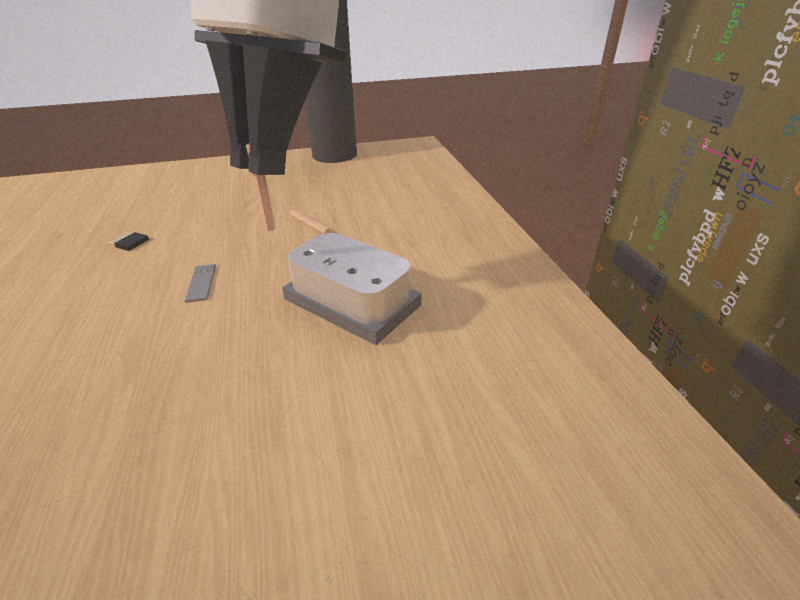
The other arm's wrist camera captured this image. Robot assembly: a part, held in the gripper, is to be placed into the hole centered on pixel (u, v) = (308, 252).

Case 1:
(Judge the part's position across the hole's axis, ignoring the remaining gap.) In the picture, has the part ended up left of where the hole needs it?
Yes
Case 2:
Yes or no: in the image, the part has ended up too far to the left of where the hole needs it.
Yes
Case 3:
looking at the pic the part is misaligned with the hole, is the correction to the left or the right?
to the right
